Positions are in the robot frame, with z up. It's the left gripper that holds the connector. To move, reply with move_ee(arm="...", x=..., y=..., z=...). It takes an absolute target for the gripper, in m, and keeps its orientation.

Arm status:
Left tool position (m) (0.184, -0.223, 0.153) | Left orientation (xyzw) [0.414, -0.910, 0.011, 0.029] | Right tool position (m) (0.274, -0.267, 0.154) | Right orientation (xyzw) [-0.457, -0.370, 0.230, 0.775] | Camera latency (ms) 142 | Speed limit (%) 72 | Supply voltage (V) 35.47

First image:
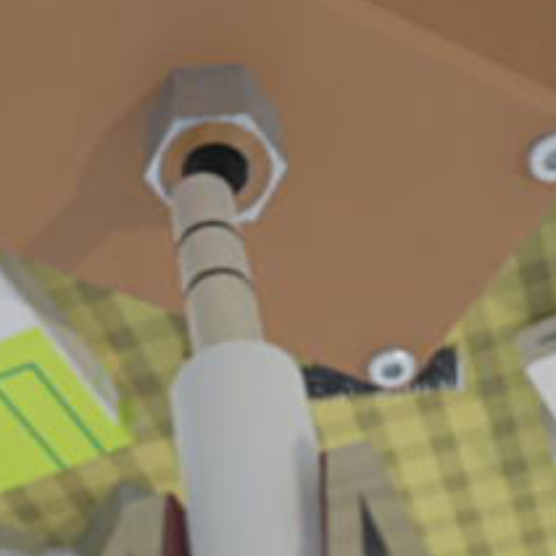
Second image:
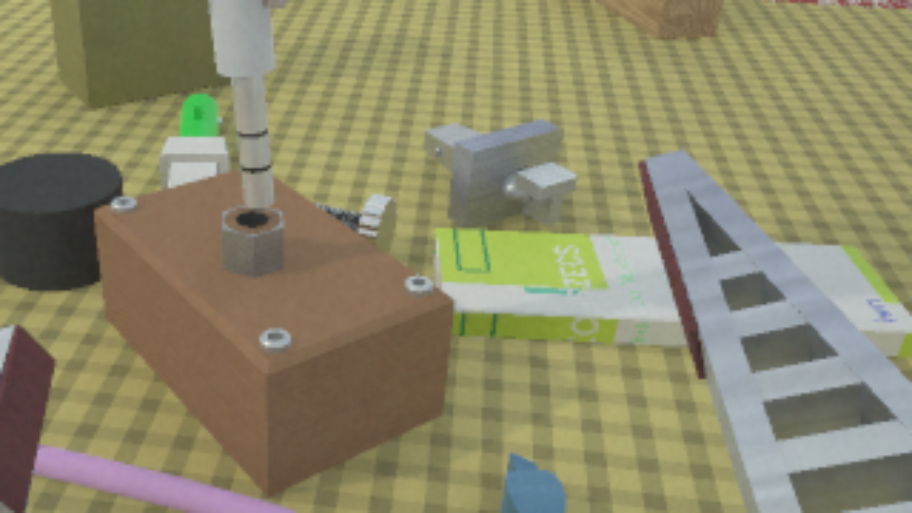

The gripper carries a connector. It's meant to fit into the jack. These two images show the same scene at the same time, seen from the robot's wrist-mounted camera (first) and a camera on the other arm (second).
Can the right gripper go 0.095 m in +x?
move_ee(arm="right", x=0.369, y=-0.267, z=0.154)
